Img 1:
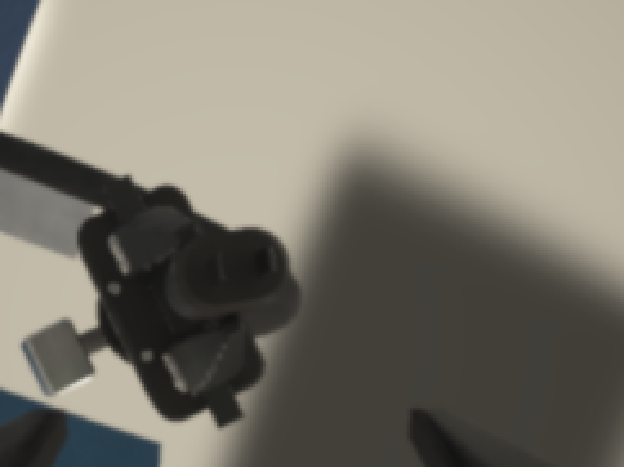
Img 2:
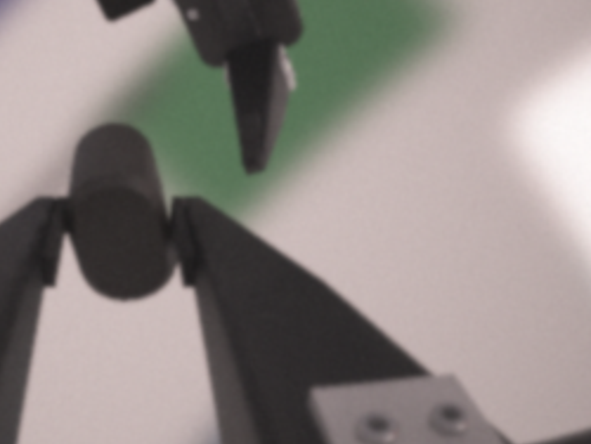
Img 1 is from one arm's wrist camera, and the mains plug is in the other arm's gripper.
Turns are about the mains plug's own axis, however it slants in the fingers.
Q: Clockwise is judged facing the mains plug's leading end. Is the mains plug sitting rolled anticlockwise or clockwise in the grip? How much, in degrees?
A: Clockwise, 15°
